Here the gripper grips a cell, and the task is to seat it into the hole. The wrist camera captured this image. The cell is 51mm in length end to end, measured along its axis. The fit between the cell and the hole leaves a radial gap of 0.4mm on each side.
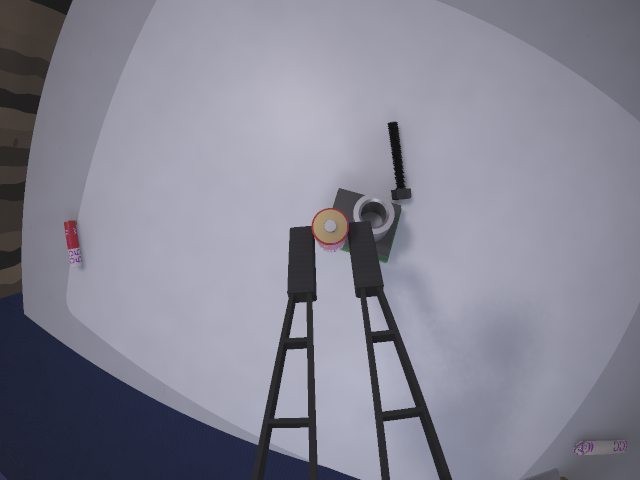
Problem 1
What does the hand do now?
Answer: Tilt the cell's back end 3 degrees to the left and 3 degrees toward the top of the picture, pivoting on its leading end. Move the cell 24.0 mm to the right and 17.3 mm toward the top of the picture. Then guide it straight in.
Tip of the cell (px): (331, 239)
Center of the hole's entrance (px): (374, 213)
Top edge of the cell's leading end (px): (331, 225)
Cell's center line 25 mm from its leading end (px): (330, 233)
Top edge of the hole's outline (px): (373, 200)
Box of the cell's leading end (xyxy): [317, 225, 344, 252]
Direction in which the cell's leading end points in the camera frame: [0.04, 0.10, 0.99]
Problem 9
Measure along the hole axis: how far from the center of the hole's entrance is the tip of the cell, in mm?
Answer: Unclear from nearly end-on: probably 5 to 26 mm. A look from the side would settle it.
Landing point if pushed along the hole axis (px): (333, 243)
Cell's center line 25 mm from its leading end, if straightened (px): (328, 231)
